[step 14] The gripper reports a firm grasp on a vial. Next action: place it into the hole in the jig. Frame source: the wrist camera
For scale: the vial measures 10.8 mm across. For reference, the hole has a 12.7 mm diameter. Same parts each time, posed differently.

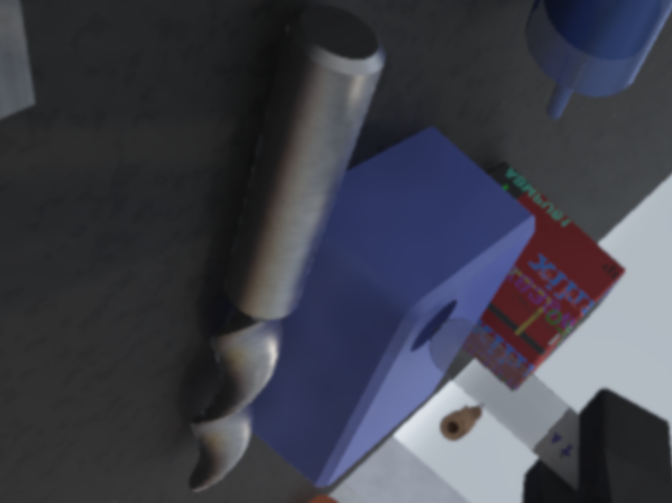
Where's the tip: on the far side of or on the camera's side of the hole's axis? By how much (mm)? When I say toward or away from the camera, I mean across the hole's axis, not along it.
0.0 mm
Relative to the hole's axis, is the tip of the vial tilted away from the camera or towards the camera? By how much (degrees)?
0°

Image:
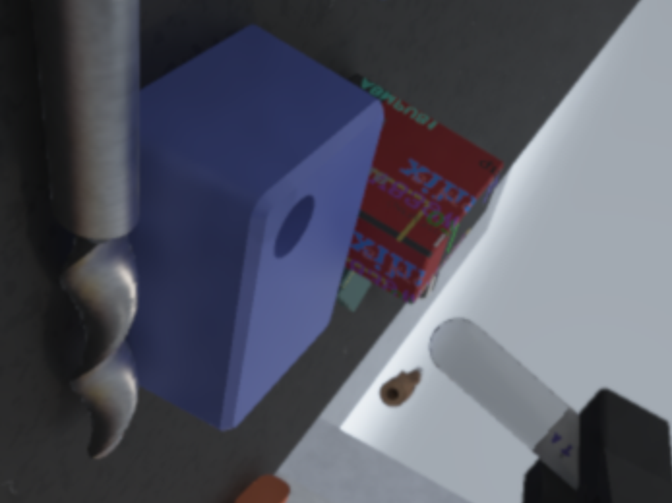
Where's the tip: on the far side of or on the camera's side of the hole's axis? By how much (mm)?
4.2 mm to the far side
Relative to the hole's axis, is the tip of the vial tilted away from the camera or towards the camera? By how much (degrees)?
3° away

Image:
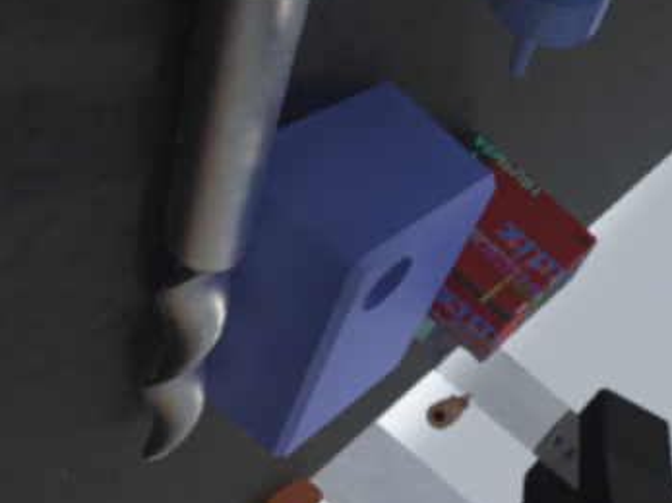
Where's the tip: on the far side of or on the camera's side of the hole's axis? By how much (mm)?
2.0 mm to the far side
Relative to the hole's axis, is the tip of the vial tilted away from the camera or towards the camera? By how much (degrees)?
4° towards

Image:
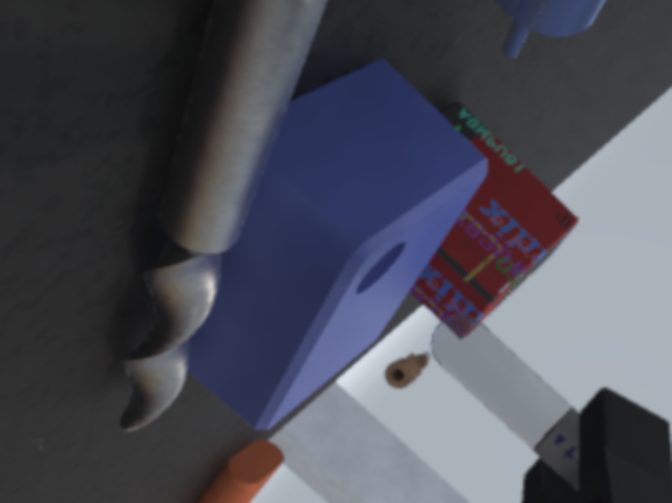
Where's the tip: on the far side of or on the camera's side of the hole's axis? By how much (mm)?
0.1 mm to the camera's side
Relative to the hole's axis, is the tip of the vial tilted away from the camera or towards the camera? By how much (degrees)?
0°

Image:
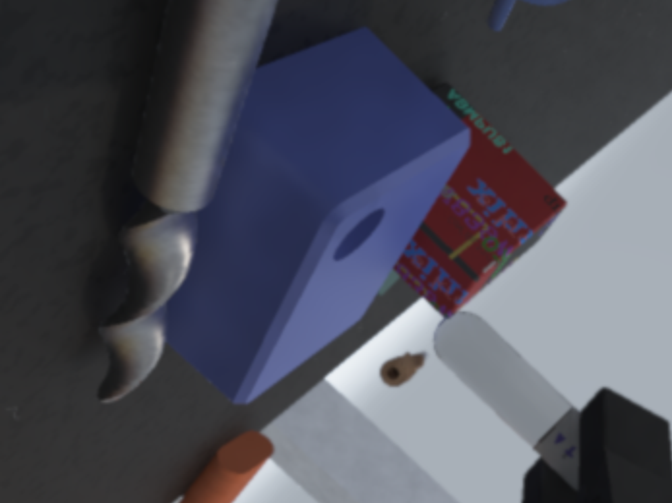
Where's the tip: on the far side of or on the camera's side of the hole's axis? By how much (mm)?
1.2 mm to the far side
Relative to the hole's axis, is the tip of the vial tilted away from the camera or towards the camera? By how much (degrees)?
0°

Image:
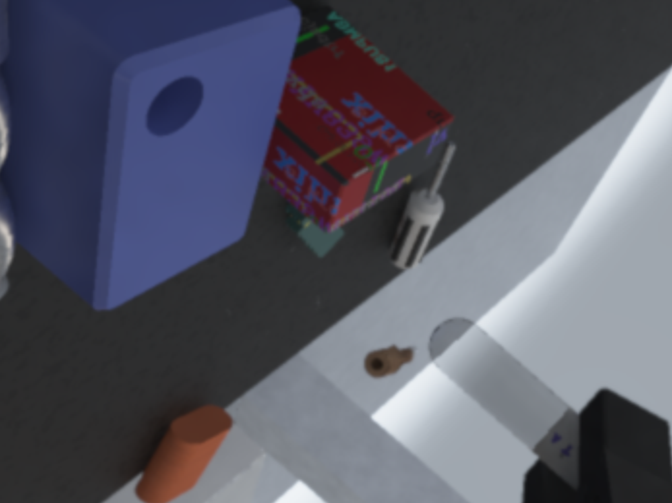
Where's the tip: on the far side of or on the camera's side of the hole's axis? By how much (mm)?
4.6 mm to the far side
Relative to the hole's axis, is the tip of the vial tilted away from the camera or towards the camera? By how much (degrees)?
0°

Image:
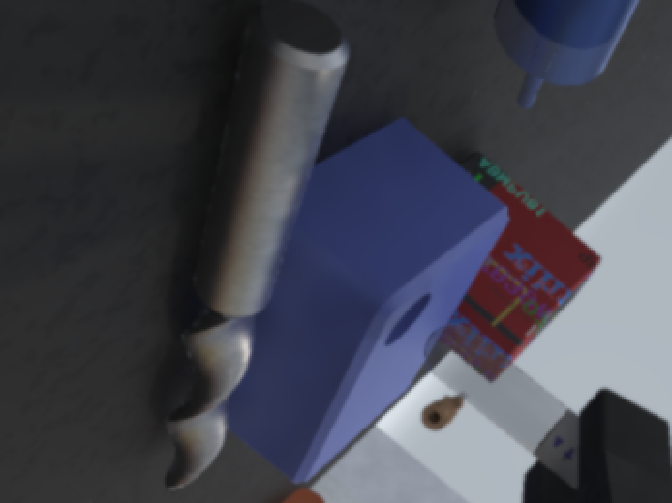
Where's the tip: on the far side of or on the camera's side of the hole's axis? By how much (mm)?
1.4 mm to the camera's side
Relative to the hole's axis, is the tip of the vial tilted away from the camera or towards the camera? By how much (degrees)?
2° towards

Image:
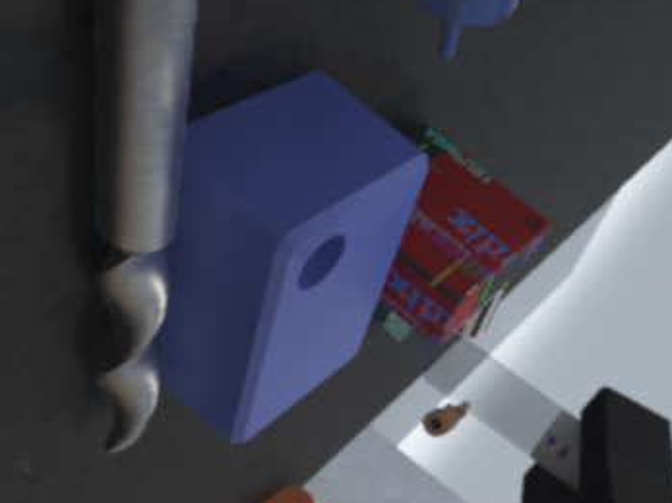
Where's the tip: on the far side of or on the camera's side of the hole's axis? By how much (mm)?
2.7 mm to the far side
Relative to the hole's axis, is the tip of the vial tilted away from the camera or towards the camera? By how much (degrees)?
2° away
